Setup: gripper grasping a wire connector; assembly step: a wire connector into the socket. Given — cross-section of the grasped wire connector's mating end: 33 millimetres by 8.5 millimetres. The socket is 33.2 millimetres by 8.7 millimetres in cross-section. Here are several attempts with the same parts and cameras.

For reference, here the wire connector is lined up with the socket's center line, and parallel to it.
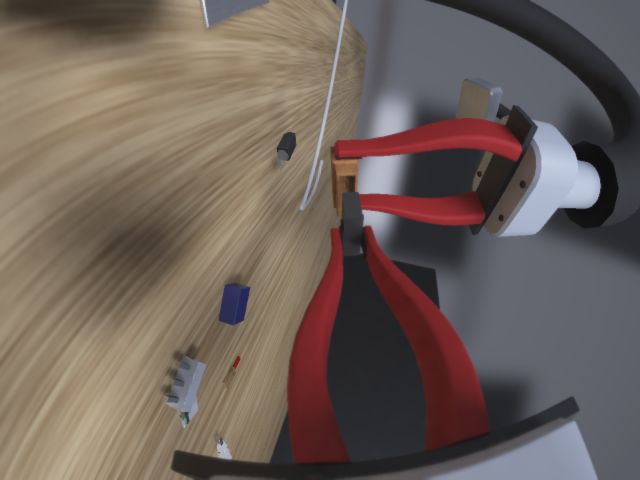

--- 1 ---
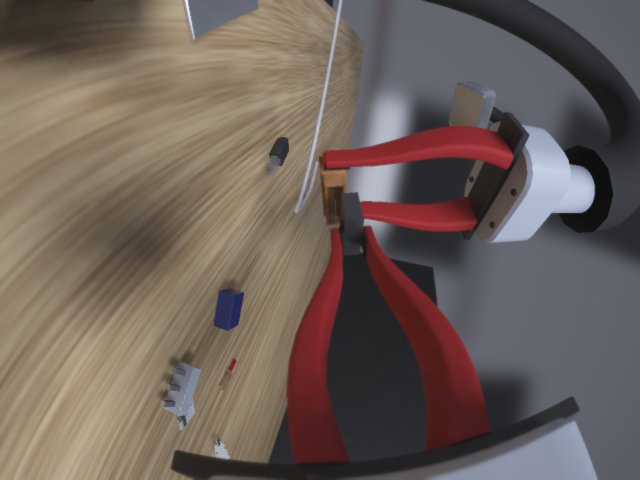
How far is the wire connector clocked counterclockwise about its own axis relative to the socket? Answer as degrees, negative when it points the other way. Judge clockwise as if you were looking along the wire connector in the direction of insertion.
0

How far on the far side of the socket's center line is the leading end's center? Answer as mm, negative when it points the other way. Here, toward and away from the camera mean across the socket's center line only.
-4.5

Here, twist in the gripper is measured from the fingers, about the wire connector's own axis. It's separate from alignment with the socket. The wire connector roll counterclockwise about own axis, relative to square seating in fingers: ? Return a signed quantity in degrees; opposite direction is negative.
0

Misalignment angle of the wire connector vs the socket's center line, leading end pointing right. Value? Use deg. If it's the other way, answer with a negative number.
-1

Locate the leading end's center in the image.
(348, 212)

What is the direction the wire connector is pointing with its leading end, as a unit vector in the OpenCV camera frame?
[-0.08, -0.85, 0.52]

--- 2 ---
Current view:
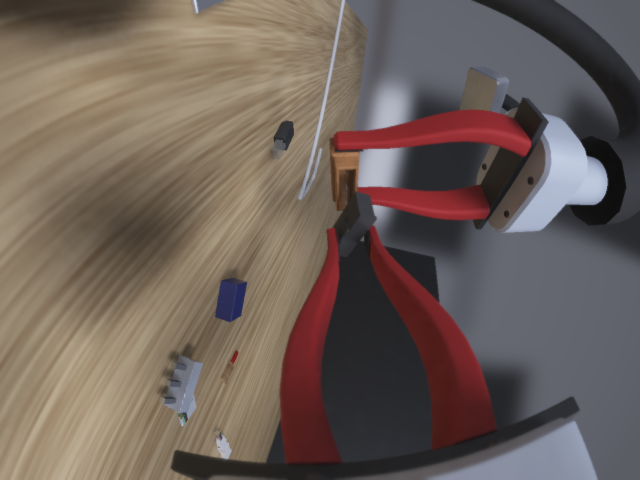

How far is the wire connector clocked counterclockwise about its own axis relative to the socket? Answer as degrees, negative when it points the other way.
-24

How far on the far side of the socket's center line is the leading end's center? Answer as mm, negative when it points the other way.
8.3

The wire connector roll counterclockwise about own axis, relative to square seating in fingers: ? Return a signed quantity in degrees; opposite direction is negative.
-24

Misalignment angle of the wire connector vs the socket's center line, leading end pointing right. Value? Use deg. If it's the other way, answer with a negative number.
-1

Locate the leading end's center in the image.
(349, 213)

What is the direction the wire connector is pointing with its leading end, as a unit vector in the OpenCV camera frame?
[-0.05, -0.81, 0.59]

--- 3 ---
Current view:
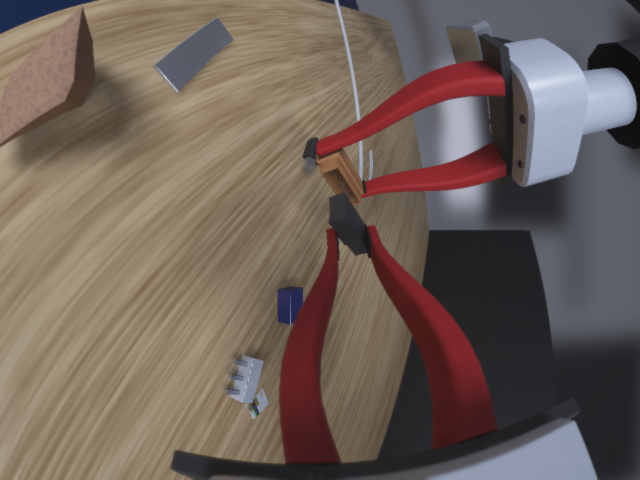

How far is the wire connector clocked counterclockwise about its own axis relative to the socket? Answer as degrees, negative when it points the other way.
0

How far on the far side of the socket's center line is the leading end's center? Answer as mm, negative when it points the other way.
-1.8

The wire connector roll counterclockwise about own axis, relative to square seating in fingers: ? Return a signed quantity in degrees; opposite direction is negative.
24

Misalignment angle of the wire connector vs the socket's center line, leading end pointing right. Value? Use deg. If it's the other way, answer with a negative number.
2

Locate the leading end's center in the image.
(349, 212)

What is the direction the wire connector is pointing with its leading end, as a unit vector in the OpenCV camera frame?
[0.01, -0.83, 0.55]

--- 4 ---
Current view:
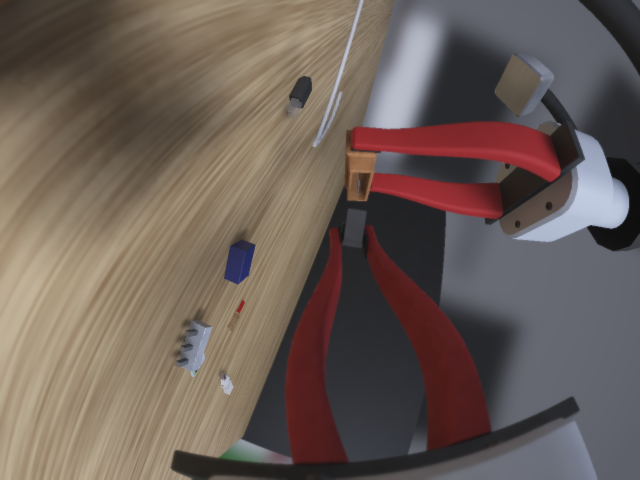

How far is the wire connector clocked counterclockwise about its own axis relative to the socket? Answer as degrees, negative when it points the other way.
0

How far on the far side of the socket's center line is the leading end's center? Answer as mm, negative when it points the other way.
1.5

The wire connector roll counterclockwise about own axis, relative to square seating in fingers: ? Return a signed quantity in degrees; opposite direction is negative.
4

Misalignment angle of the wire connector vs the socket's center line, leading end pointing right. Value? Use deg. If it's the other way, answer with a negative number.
8

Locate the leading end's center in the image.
(356, 210)

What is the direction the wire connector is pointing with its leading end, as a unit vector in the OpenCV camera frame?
[0.14, -0.99, -0.10]

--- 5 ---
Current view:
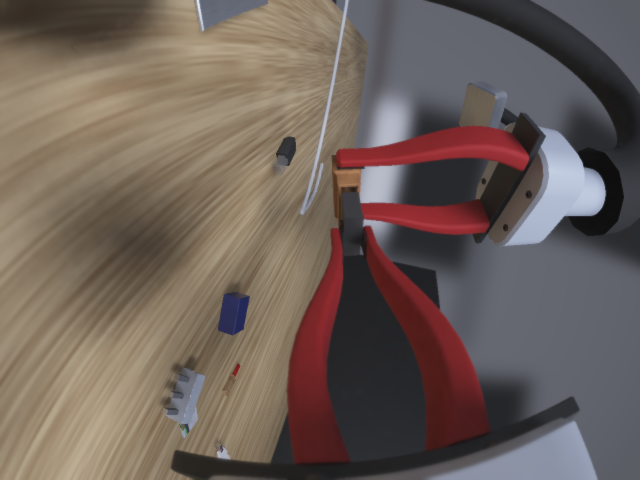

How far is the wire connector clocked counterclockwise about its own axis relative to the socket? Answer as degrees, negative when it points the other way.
0

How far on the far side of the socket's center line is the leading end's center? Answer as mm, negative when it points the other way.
0.0

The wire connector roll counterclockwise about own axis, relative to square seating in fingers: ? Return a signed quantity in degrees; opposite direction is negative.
0

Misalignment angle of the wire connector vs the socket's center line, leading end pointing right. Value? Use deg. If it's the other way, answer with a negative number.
0

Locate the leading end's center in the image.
(349, 212)

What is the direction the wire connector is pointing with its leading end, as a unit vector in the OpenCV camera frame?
[-0.05, -0.83, 0.56]

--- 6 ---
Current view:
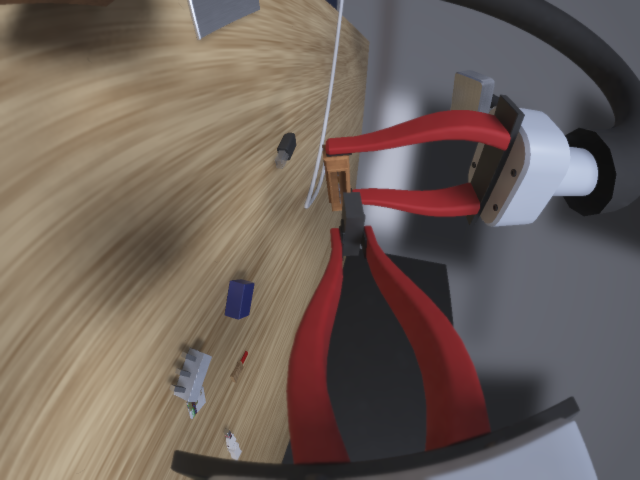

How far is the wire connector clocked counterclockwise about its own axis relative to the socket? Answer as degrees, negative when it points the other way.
-6

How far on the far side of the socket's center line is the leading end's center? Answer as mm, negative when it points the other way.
-3.0

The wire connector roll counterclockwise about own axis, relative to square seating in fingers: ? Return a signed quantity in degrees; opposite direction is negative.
-2

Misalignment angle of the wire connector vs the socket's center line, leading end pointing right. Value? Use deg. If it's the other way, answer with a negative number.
0

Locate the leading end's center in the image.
(349, 212)

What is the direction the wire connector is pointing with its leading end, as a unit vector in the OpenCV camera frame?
[-0.05, -0.83, 0.56]

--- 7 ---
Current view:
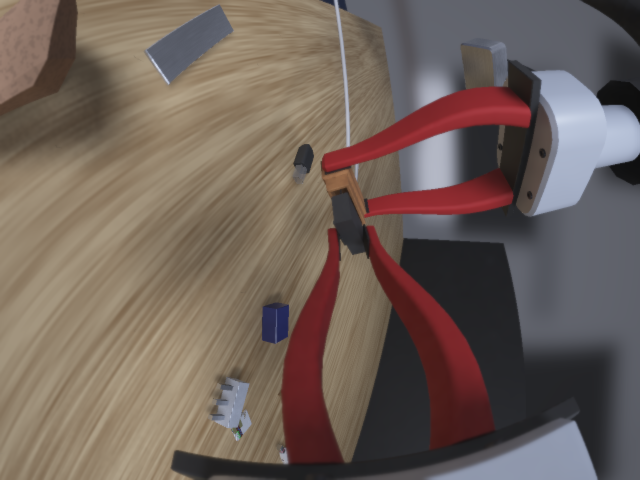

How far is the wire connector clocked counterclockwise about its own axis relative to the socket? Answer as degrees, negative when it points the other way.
0

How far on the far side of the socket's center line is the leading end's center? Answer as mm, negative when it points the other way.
0.0

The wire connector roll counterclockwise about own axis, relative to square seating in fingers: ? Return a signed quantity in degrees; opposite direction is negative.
18

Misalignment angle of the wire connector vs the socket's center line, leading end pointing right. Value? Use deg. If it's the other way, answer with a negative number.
0

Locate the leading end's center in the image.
(348, 212)

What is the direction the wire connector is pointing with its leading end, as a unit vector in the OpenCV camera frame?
[-0.06, -0.85, 0.52]
